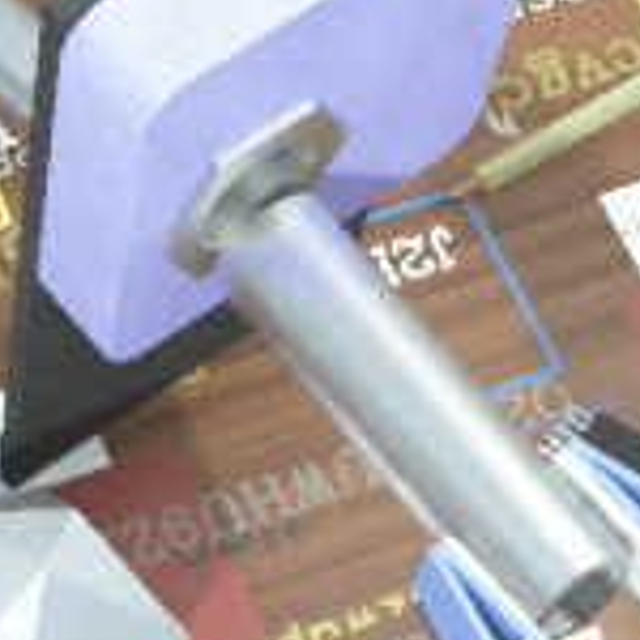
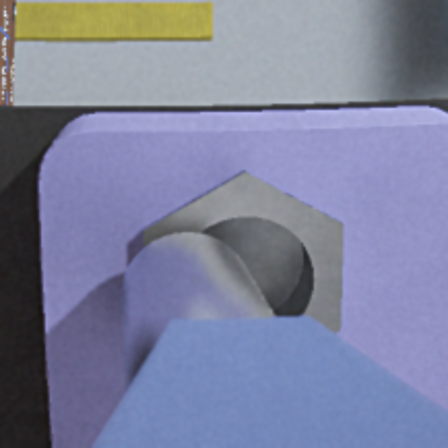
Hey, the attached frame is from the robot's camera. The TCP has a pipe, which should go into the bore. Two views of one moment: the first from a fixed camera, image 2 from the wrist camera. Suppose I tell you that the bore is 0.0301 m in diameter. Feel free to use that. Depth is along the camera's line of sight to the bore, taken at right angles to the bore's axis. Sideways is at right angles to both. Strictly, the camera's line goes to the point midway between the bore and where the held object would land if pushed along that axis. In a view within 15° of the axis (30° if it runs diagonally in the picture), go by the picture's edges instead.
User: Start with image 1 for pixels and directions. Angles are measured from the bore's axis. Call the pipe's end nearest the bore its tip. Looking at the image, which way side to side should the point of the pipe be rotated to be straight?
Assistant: Left
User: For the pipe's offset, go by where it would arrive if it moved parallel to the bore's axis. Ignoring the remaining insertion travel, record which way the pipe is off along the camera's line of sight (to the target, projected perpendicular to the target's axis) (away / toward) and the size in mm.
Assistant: Away, 11.5 mm
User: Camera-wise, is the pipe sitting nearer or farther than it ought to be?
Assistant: farther
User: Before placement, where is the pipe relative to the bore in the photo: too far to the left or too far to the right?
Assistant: It's too far to the left.
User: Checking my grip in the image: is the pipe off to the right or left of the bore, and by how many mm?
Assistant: Left, 5.0 mm
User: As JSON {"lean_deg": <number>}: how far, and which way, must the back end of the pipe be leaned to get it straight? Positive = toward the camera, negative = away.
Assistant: {"lean_deg": -5}
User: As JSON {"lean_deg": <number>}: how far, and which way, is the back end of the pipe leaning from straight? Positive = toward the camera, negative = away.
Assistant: {"lean_deg": 5}
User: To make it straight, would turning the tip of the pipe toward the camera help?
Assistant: Yes
